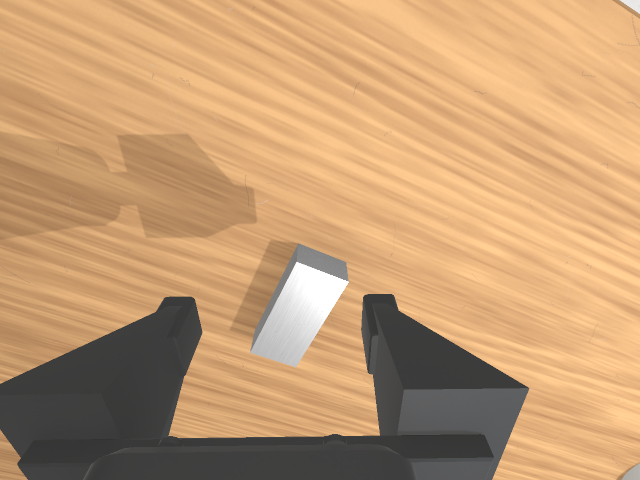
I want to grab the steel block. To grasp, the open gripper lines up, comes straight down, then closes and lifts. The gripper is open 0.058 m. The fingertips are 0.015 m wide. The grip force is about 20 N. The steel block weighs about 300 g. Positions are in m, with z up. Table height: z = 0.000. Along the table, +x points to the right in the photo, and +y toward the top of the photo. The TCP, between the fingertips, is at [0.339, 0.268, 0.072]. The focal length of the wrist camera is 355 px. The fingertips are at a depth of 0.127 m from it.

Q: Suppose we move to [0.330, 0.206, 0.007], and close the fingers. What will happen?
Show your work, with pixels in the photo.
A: Open fingertips: [232, 322] and [329, 321]
Their height above the table: 0.007 m
Way in: clear.
The fingers overlap it by 0.012 m from their tips.
Width at the pads: 0.039 m
Once gripped, the pads press on it about 5° from head-on.
Weight: about 300 g
Center of mass: [297, 308], 0.013 m horizontally from the middle of where it's gripped
The pads can hold that.
Answer: It's held firmly, and lifts cleanly.

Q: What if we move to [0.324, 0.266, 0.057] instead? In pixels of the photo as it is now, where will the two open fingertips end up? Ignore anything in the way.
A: [172, 293] and [319, 291]

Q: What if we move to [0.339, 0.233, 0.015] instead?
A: [240, 295] and [346, 294]
